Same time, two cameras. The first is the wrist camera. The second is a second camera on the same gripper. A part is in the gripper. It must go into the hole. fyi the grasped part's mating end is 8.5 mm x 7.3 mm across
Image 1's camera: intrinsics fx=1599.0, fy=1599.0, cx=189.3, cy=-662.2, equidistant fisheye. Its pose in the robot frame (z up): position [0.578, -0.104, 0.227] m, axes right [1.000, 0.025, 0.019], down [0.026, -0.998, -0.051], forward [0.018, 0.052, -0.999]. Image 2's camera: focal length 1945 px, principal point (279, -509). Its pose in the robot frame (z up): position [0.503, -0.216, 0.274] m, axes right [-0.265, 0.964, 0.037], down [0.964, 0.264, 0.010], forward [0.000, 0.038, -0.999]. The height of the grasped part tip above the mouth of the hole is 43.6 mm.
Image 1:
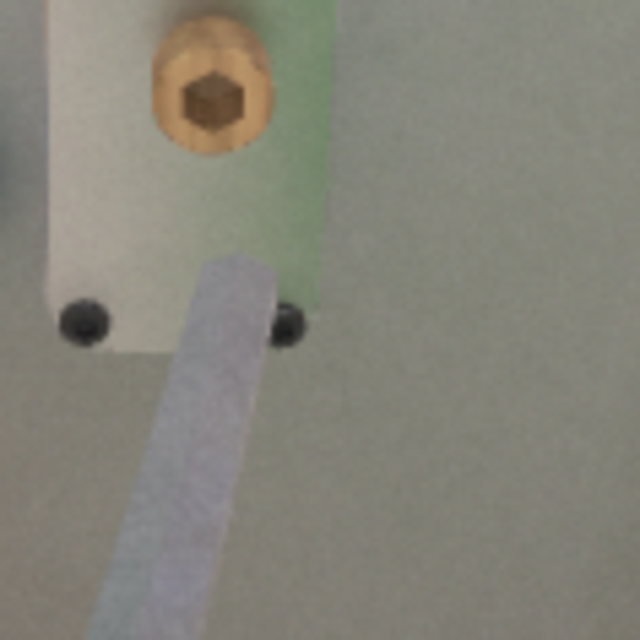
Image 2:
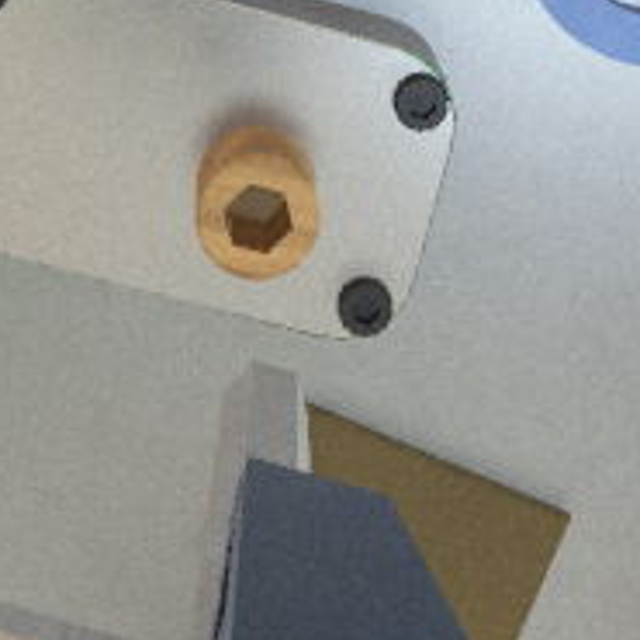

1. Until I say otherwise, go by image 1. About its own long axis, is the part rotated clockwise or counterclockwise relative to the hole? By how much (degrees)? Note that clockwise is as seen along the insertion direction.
0°

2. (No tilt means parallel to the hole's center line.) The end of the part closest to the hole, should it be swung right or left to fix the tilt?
It should be swung left.

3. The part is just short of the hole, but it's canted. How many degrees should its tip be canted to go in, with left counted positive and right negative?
+11°

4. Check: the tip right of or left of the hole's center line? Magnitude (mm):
Right, 1.1 mm

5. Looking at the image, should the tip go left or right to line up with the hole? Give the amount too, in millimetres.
Left, 1.1 mm

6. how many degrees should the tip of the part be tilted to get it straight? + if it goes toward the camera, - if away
-4°

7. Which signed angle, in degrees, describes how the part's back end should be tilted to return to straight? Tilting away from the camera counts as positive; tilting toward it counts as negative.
-4°

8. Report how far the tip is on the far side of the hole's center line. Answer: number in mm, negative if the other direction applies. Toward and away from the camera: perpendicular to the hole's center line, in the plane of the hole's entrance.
0.2

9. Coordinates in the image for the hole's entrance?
(212, 102)

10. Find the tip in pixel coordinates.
(239, 282)

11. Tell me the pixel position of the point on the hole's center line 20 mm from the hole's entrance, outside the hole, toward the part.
(218, 175)

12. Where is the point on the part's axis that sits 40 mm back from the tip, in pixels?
(164, 565)

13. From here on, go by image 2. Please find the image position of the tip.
(265, 404)

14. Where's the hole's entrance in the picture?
(257, 218)

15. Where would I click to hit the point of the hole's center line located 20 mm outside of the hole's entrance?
(262, 289)

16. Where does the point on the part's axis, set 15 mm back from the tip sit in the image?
(263, 450)

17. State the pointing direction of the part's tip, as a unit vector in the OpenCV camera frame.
[0.01, 0.19, 0.98]

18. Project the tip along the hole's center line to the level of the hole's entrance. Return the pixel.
(254, 228)

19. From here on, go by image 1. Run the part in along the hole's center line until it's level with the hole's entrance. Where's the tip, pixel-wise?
(222, 103)

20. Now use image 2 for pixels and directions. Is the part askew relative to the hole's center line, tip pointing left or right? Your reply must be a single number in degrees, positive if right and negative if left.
2

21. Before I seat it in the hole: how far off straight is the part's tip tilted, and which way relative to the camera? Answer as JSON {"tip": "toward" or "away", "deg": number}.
{"tip": "away", "deg": 12}

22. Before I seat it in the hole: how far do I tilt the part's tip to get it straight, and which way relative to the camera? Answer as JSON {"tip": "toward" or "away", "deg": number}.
{"tip": "toward", "deg": 12}
